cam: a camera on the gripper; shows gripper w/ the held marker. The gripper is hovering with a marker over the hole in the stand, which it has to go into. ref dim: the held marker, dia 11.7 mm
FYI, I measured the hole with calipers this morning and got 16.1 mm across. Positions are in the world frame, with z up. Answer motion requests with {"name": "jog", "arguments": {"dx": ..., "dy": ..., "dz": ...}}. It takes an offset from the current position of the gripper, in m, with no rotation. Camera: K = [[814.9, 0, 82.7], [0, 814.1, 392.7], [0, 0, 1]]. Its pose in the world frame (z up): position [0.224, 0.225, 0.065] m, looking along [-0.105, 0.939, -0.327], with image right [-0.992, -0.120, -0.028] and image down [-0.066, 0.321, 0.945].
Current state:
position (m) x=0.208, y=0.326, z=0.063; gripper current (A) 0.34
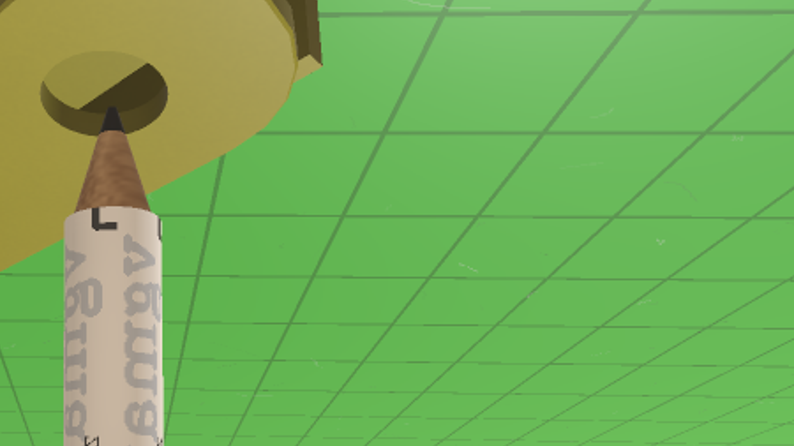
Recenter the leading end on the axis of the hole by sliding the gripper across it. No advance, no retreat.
{"name": "jog", "arguments": {"dx": 0.001, "dy": 0.001, "dz": 0.000}}
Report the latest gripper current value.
0.34 A
